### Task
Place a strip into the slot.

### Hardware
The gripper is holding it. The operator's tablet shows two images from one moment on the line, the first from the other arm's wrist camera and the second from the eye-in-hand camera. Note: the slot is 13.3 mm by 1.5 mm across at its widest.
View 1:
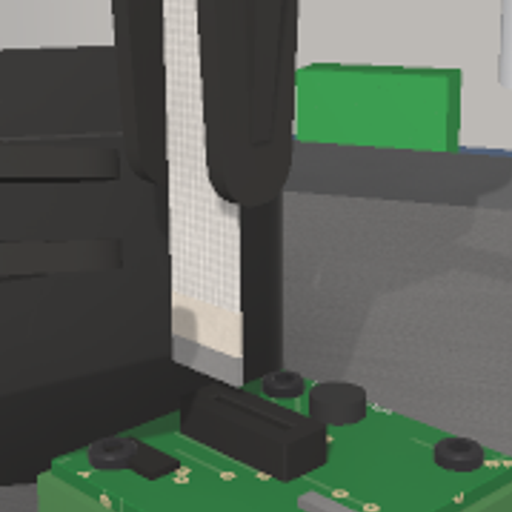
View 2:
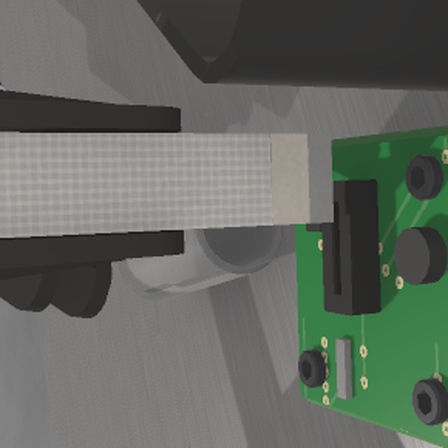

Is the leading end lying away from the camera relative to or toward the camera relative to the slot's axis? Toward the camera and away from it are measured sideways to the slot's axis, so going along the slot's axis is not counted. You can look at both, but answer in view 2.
Toward

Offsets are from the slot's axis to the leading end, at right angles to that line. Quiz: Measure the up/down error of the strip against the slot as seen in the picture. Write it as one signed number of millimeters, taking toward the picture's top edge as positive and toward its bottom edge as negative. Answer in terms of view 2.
+10.1 mm

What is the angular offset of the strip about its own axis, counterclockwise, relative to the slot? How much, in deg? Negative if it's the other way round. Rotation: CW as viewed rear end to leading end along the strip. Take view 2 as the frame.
0

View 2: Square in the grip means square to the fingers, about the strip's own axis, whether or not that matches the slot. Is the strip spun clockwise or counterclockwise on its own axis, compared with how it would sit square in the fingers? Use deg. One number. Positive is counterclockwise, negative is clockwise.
0

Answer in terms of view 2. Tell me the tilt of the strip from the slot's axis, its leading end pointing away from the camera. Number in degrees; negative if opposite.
0

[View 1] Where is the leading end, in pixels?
(207, 372)

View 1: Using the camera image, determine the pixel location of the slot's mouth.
(251, 410)

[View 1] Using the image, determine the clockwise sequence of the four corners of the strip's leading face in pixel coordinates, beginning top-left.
(173, 360), (178, 358), (242, 385), (237, 387)

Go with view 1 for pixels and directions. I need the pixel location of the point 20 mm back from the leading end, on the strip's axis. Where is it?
(203, 227)

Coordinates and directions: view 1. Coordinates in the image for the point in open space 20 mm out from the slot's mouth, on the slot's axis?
(249, 258)

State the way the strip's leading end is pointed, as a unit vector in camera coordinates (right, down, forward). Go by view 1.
[0.02, 0.96, 0.27]

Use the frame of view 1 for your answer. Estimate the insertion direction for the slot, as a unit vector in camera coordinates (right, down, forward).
[0.02, 0.96, 0.26]

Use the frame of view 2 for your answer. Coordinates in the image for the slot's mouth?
(336, 247)

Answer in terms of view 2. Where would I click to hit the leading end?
(330, 178)

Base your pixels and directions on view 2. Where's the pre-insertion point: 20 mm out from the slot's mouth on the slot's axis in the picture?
(213, 254)

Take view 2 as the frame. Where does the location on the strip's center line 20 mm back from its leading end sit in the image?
(205, 180)

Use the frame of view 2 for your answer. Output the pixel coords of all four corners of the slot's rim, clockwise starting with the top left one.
(331, 201), (337, 201), (340, 292), (334, 292)

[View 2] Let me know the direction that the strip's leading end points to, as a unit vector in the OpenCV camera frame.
[0.88, -0.02, 0.47]

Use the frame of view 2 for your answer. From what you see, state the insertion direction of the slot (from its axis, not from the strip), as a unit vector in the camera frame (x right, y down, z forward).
[0.88, -0.02, 0.47]

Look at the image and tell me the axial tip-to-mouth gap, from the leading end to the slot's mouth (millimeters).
1.7

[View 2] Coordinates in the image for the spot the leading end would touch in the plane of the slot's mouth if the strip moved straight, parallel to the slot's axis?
(340, 177)

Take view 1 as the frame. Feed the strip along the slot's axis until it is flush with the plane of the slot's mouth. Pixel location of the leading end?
(207, 384)
